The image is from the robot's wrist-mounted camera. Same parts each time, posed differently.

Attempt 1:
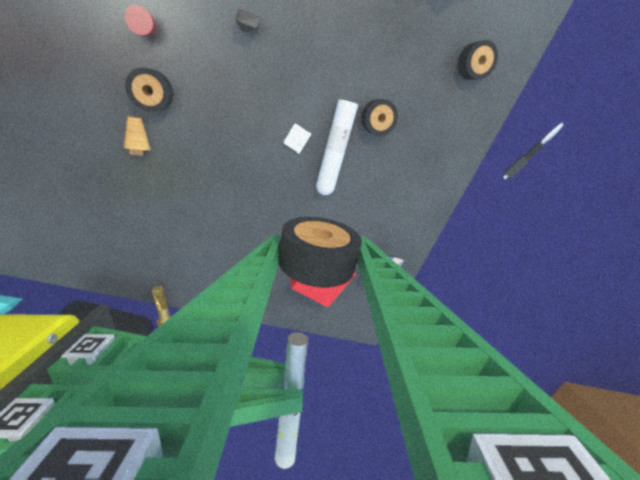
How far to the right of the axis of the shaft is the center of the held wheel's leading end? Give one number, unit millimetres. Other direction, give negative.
+4.3
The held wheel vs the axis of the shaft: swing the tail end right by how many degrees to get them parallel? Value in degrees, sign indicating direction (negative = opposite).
-3
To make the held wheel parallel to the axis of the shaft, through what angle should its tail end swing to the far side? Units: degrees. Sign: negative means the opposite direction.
+5
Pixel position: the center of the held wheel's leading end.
(316, 265)

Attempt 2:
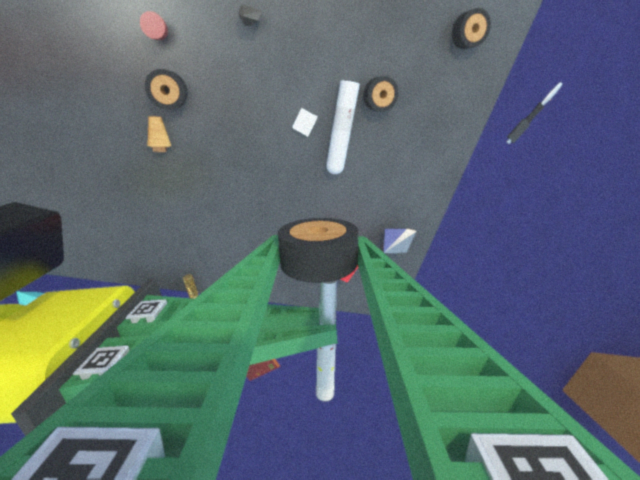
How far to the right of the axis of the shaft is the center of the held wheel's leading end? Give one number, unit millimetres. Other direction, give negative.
-4.7
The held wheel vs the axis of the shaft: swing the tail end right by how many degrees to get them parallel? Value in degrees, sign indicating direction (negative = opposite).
+3
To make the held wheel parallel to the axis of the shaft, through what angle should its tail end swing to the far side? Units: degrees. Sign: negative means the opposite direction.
-1
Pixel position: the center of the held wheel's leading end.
(319, 264)

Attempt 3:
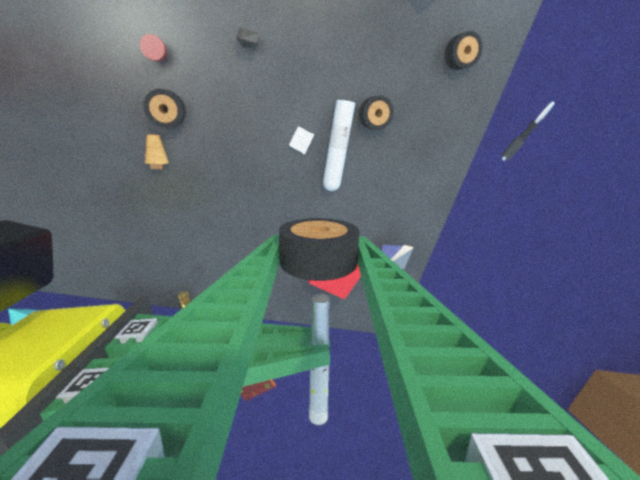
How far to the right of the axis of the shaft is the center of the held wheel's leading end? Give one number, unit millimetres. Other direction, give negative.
-1.5
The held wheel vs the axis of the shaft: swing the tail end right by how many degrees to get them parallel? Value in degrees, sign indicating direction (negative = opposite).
0
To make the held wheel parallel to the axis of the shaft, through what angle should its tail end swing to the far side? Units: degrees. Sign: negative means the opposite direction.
0
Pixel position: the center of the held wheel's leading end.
(318, 263)

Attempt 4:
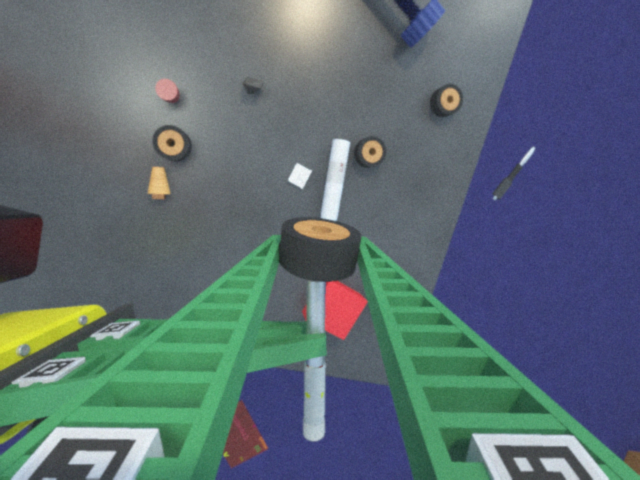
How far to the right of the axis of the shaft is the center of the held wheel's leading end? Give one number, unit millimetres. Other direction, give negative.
+0.1
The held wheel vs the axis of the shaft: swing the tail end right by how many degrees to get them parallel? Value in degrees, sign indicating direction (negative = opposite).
-7
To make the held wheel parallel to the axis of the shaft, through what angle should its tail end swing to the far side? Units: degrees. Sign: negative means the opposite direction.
+13
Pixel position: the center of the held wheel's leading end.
(317, 264)

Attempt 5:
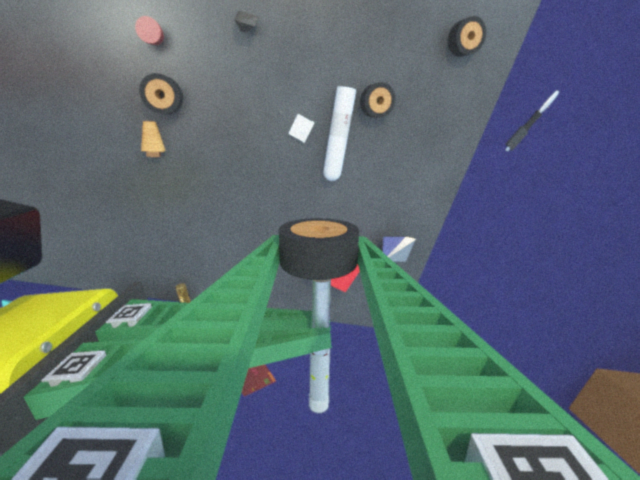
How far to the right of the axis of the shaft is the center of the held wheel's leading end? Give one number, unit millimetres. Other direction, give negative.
-1.5
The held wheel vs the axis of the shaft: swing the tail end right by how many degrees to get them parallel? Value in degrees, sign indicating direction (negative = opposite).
0
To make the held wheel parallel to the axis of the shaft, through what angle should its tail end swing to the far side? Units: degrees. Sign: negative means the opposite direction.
-1
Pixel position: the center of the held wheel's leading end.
(318, 263)

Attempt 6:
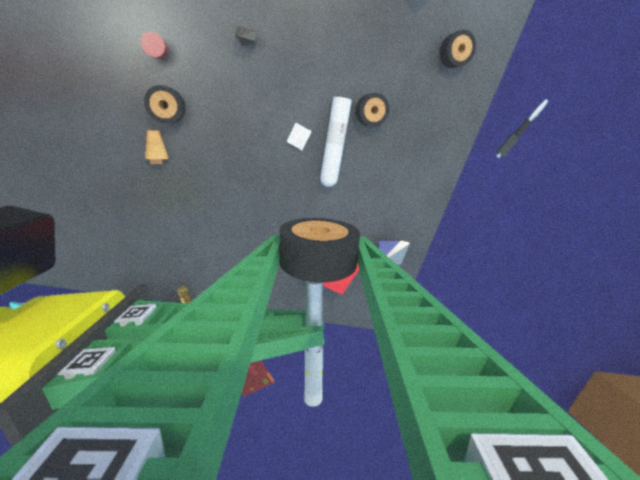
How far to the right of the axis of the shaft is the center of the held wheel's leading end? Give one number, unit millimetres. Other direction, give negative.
+1.6
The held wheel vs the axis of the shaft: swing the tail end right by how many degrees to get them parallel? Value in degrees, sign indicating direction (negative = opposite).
-2
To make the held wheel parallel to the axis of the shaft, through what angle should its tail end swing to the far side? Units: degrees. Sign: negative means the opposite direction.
+2
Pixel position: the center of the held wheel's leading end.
(318, 264)

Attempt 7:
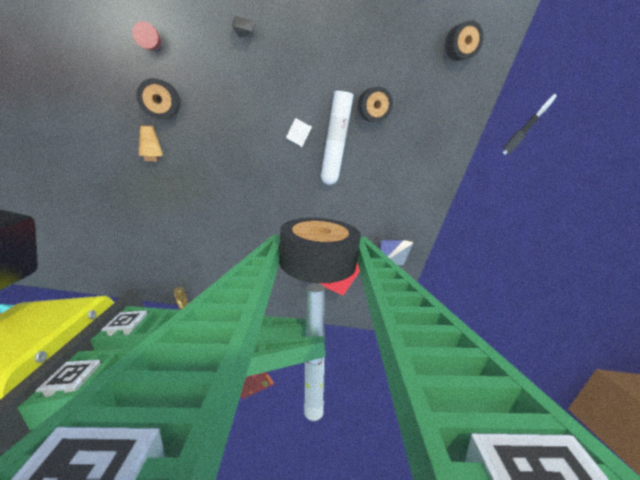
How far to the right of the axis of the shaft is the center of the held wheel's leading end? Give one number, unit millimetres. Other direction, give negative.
+0.9
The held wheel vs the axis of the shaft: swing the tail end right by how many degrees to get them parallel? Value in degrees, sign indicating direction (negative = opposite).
-4
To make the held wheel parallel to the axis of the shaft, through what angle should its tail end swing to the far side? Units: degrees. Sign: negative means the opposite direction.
+3
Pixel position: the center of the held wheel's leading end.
(317, 264)

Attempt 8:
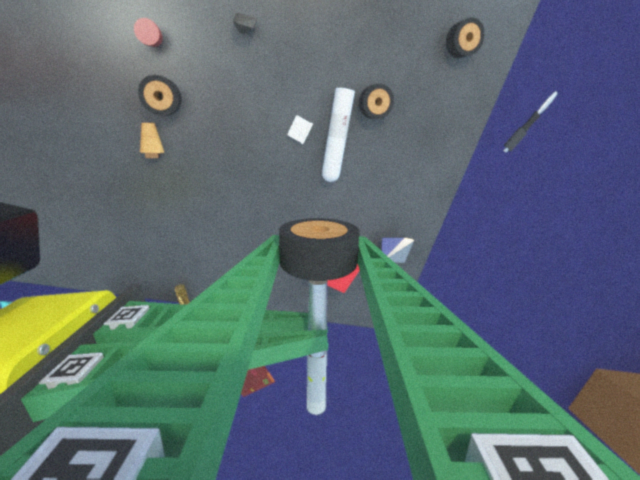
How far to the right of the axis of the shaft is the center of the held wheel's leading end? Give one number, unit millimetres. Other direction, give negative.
0.0
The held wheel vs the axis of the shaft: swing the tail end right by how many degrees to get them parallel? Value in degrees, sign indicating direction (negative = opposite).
0
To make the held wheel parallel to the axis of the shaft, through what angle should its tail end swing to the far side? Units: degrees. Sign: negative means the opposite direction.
0
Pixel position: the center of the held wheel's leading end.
(318, 263)
